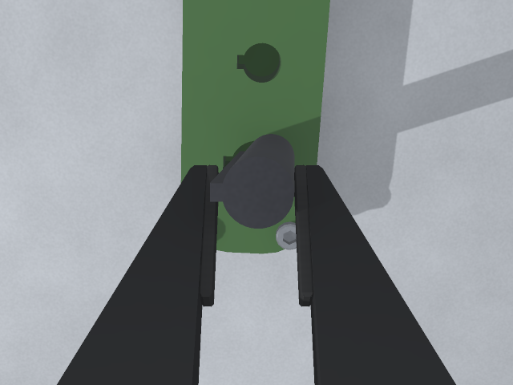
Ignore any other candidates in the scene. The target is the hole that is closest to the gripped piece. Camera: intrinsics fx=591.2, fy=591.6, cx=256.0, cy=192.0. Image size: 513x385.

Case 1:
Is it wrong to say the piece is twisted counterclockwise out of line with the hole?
No
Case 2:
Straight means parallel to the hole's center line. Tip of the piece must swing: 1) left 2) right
1
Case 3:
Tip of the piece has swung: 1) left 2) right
2
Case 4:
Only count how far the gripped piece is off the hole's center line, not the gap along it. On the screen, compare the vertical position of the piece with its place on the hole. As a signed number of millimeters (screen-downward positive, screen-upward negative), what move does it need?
+2.7 mm
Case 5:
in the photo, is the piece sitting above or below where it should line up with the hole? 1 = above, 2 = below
1
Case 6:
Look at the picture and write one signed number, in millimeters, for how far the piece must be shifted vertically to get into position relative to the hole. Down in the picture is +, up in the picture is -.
+2.7 mm
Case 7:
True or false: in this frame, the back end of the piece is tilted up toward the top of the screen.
True
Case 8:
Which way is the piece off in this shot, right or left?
It's off to the right.
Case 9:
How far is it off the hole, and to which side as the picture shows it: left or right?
3.4 mm to the right
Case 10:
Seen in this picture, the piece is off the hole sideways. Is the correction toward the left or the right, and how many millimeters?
Toward the left, 3.4 mm
